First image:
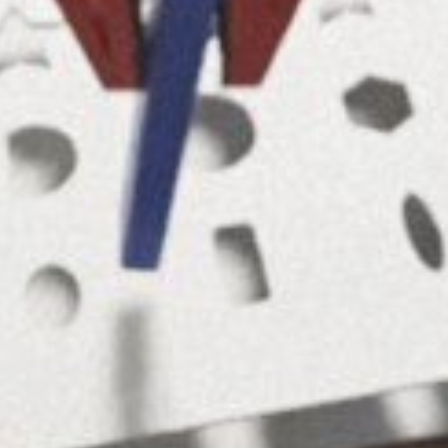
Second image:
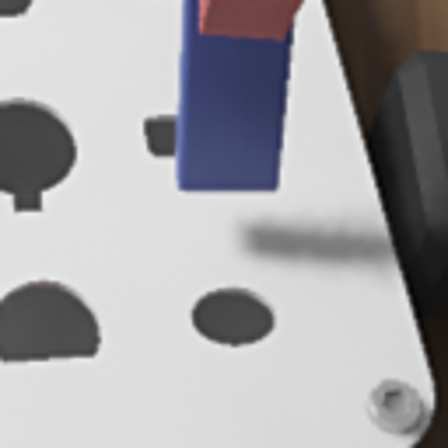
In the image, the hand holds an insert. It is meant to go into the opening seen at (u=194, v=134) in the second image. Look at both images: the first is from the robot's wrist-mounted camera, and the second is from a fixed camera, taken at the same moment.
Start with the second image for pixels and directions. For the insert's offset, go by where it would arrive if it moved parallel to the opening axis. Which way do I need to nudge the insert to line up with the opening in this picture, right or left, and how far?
Left, 5.3 mm
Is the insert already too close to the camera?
Yes
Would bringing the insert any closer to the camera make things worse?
Yes
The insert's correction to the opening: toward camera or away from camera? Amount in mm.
Away from camera, 12.7 mm.
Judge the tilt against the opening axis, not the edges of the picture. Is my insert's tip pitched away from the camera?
No.
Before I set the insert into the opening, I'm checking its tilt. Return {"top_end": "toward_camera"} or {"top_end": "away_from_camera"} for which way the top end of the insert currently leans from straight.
{"top_end": "away_from_camera"}
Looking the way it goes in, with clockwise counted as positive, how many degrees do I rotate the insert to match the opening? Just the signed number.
-9
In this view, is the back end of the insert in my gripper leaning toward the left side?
Yes
